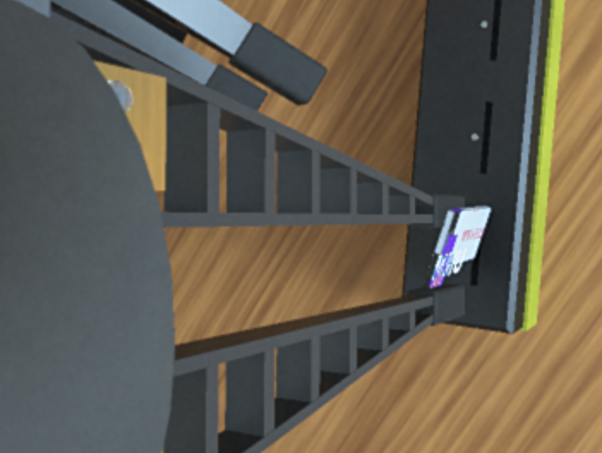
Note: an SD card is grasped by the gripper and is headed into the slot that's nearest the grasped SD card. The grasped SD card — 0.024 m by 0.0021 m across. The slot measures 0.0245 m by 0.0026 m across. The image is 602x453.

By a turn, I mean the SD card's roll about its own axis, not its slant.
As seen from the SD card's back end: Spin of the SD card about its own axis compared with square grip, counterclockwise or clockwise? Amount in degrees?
clockwise, 21 deg
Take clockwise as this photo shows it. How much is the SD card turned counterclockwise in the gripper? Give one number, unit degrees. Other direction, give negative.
-21
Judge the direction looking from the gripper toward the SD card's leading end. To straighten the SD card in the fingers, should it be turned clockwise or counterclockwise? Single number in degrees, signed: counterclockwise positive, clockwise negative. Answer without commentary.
21
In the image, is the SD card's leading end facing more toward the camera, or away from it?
away
